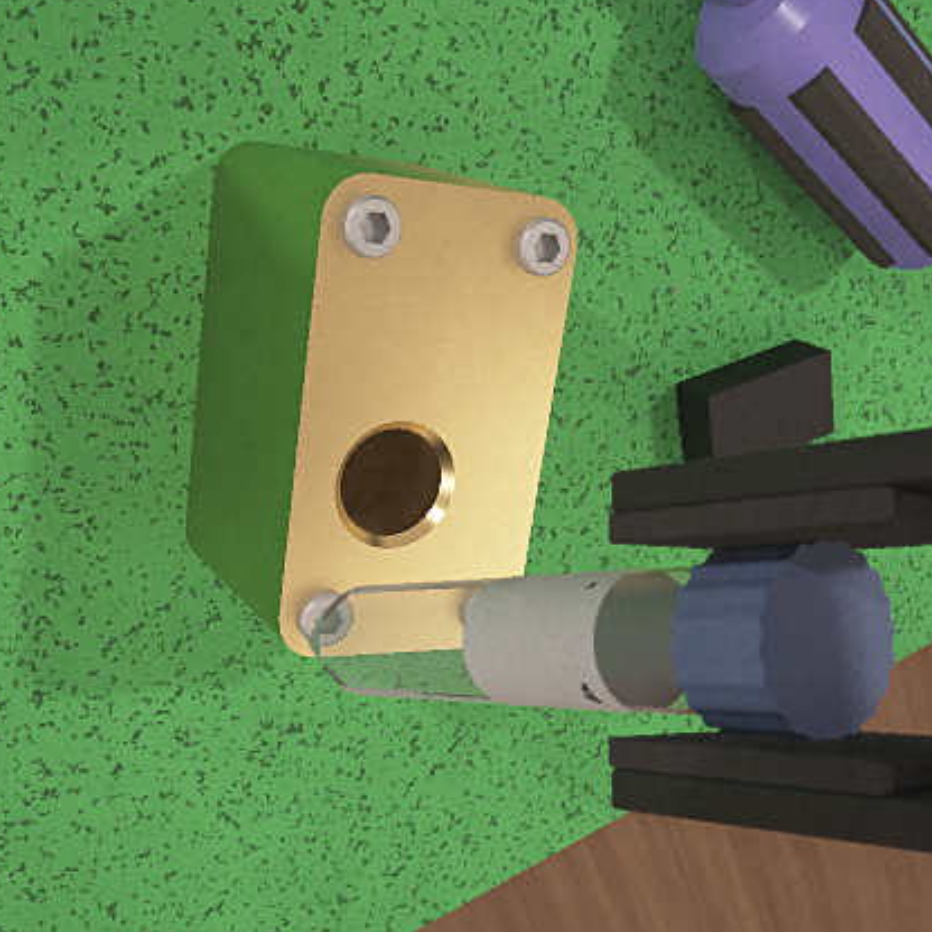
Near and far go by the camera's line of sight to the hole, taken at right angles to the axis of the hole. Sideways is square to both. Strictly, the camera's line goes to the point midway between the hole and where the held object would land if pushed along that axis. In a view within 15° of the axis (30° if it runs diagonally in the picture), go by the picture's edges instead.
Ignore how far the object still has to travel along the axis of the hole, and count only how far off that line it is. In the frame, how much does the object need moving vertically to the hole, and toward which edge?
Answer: 19.7 mm, toward the top edge

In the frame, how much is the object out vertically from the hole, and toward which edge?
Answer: 19.7 mm, toward the bottom edge

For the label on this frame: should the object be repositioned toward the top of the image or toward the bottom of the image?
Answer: Top

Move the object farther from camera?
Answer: Yes

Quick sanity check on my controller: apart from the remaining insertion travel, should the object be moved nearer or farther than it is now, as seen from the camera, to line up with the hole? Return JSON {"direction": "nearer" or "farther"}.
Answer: {"direction": "farther"}

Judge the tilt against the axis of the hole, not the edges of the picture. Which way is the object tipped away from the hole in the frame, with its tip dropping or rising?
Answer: dropping

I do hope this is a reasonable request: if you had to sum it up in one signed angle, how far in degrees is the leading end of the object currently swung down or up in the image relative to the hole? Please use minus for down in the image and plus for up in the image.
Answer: -20°
